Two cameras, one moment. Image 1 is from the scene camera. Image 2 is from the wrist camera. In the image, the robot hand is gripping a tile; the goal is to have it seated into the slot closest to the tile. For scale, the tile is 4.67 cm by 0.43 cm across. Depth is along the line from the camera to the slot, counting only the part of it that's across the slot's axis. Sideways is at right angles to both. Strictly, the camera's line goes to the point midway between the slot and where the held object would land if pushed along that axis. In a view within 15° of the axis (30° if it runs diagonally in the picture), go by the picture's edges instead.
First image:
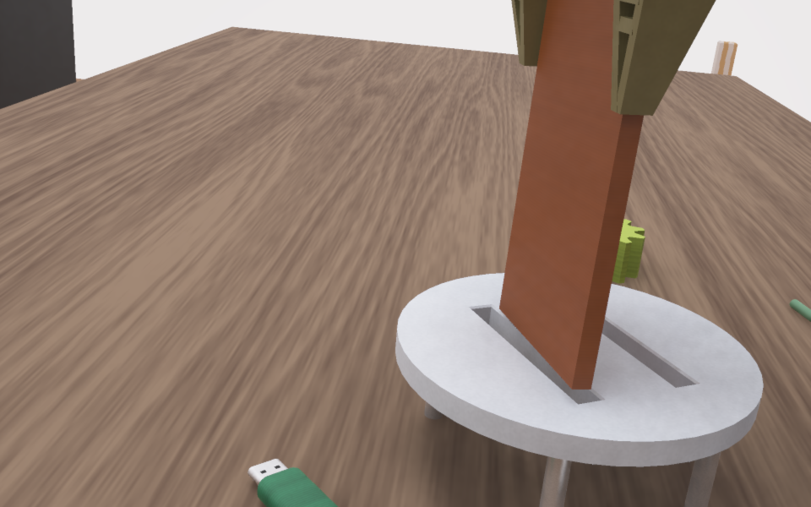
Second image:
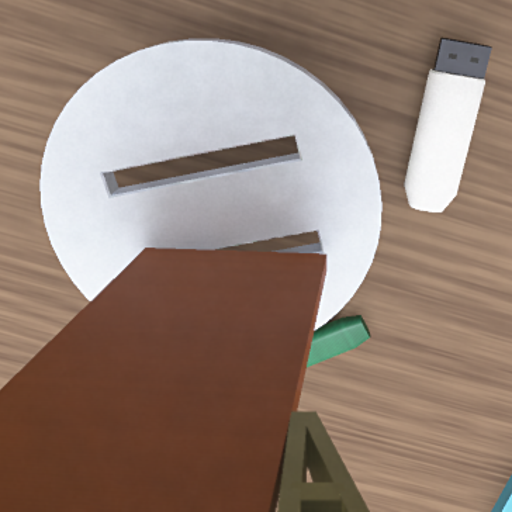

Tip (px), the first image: (540, 345)
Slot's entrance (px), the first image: (530, 348)
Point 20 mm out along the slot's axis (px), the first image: (542, 269)
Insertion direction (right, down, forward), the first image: [-0.08, 0.93, 0.36]
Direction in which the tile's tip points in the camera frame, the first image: [-0.12, 0.96, 0.27]
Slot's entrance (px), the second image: (228, 258)
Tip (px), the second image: (235, 258)
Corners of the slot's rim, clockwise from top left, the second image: (135, 265), (317, 231), (322, 251), (142, 284)
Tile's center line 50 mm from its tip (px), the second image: (159, 384)
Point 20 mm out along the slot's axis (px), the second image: (211, 300)
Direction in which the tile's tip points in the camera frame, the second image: [0.08, -0.27, 0.96]
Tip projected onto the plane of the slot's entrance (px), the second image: (237, 254)
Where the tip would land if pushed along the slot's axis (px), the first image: (538, 353)

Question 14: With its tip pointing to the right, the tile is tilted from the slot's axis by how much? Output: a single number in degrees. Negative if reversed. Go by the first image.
-1.0

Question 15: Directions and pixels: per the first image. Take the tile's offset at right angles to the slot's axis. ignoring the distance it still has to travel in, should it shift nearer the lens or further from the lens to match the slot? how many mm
further from the lens, 2 mm

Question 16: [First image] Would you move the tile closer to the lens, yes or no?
No

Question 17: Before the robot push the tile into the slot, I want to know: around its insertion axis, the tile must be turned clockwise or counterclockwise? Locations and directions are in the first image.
Counterclockwise

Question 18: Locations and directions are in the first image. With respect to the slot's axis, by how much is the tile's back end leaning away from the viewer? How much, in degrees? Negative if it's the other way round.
5.3

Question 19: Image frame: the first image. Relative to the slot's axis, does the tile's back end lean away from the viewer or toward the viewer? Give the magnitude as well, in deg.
Away, 5.3°
